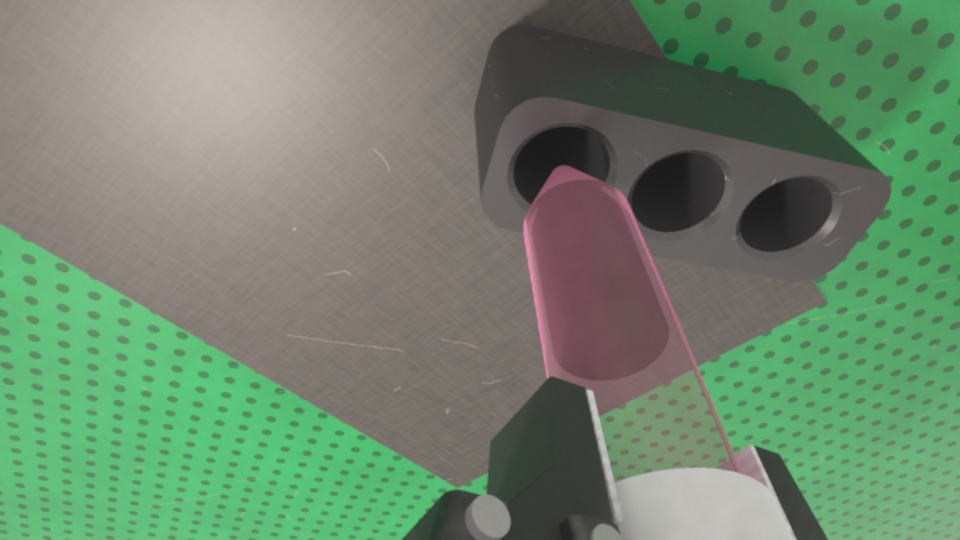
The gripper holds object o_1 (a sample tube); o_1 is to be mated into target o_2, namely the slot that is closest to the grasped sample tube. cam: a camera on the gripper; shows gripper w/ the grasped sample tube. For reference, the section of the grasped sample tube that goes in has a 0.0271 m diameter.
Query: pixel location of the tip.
x=562, y=176

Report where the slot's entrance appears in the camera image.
x=562, y=174

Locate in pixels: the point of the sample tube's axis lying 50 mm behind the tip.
x=596, y=294

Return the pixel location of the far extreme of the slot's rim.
x=573, y=212

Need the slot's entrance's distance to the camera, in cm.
17.3 cm

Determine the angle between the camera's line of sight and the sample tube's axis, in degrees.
32°

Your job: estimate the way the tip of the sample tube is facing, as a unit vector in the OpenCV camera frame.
[-0.04, -0.64, 0.77]

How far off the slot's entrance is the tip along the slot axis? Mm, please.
1 mm

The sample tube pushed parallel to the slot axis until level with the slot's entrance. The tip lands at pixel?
x=562, y=173

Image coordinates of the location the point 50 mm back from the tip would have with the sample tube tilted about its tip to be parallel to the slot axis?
x=596, y=294
